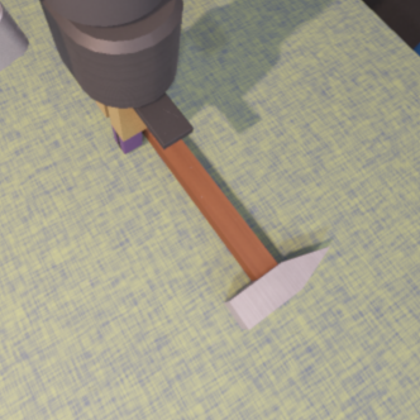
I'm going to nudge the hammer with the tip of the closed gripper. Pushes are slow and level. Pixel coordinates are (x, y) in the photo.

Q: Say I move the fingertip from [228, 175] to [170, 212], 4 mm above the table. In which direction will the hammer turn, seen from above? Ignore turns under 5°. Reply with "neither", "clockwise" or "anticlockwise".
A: anticlockwise
